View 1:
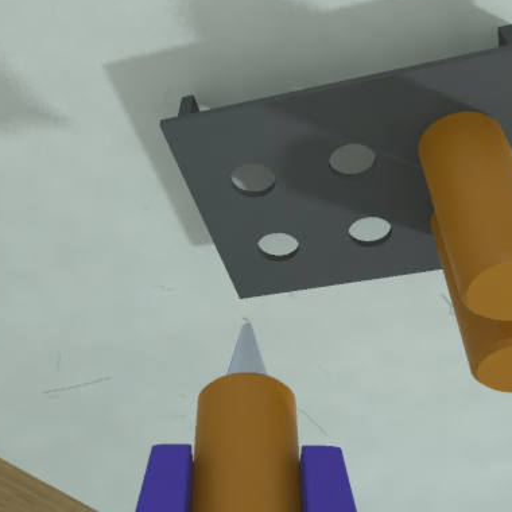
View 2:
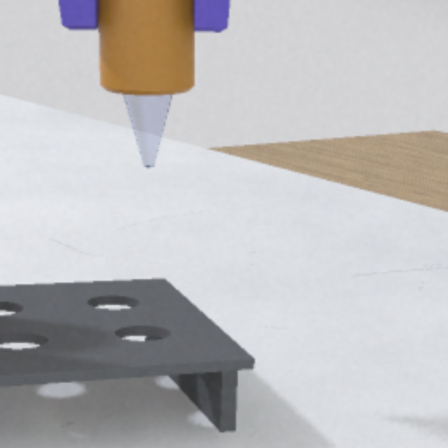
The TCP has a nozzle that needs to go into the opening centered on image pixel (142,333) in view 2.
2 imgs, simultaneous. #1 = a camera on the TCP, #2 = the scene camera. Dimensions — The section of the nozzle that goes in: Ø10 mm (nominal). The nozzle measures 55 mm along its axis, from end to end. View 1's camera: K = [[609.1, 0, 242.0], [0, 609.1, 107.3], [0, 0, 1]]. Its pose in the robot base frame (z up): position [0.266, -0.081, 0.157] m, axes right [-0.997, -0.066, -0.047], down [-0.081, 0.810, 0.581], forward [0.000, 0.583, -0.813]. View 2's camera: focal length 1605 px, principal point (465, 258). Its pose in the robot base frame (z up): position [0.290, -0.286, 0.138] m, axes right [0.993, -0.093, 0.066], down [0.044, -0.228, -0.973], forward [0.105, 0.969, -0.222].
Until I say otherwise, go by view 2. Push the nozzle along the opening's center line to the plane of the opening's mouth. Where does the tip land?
(145, 315)
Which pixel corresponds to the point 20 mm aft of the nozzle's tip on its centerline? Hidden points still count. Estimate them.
(147, 64)
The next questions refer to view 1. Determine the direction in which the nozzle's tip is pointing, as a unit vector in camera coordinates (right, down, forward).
[0.01, -0.57, 0.82]
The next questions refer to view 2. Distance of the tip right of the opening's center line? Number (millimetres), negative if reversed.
0.4
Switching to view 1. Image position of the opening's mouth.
(253, 181)
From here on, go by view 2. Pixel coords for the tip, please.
(148, 166)
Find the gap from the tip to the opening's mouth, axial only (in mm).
30.2
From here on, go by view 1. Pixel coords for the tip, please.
(247, 326)
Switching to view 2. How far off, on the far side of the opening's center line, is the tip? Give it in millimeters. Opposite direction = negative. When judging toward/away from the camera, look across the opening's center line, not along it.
12.6
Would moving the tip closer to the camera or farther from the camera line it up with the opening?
Closer
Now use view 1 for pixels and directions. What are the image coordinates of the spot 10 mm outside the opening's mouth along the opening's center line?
(251, 211)
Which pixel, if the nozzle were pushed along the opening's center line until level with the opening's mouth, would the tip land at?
(252, 219)
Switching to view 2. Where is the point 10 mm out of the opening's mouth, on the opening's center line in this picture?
(144, 282)
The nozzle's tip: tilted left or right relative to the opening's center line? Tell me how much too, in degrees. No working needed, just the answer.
2° right
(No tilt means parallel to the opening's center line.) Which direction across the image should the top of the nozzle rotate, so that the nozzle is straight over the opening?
Right
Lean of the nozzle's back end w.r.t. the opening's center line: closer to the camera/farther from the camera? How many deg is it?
1° closer
